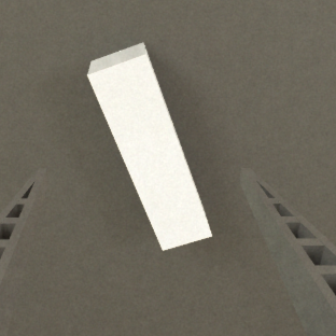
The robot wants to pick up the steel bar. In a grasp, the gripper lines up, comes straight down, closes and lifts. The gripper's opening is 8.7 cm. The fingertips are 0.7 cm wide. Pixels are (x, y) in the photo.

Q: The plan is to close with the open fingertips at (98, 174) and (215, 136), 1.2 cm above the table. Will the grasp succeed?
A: Yes
